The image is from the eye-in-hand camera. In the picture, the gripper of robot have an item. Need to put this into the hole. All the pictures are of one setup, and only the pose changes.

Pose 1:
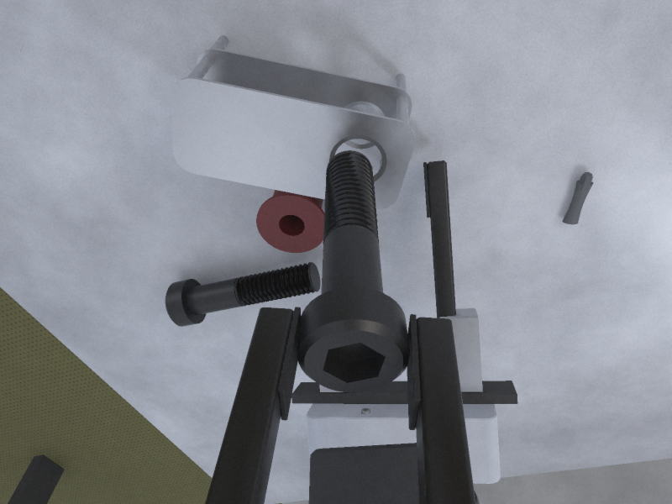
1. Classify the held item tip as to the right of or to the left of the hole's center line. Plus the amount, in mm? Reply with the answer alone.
3 mm left
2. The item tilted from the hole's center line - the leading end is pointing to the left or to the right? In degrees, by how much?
4° left
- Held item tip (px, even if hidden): [349, 169]
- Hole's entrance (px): [358, 161]
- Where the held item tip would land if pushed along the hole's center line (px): [349, 169]
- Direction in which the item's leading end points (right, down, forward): [0.01, -0.64, 0.77]

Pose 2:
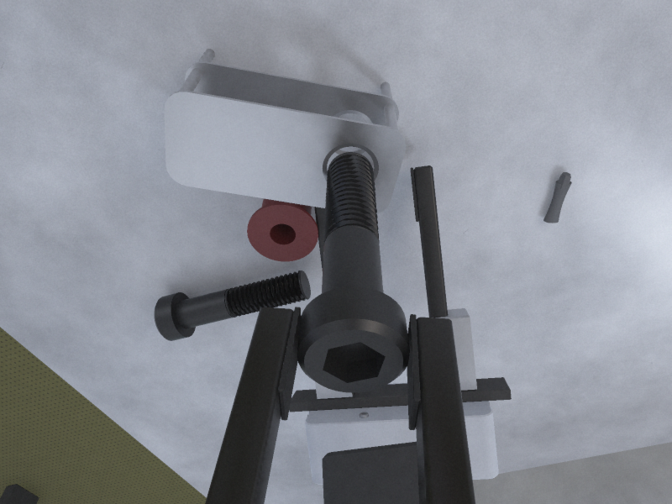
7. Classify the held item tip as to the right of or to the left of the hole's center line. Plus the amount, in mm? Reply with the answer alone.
0 mm
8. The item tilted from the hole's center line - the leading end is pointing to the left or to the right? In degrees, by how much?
0°
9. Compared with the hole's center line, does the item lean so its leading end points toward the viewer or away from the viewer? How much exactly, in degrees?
1° toward
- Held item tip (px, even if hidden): [350, 171]
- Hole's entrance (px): [350, 169]
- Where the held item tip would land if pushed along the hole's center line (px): [350, 168]
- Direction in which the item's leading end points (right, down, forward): [0.01, -0.63, 0.77]

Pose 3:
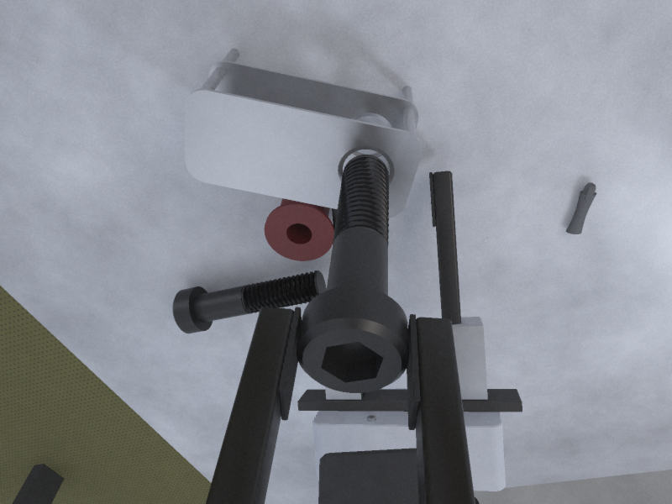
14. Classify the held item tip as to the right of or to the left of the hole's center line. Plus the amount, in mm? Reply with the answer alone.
0 mm
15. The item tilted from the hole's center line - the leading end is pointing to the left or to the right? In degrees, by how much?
0°
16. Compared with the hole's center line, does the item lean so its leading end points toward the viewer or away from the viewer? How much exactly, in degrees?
0°
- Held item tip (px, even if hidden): [365, 174]
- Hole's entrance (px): [365, 171]
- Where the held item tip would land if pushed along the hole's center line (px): [365, 171]
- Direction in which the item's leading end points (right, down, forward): [0.08, -0.62, 0.78]
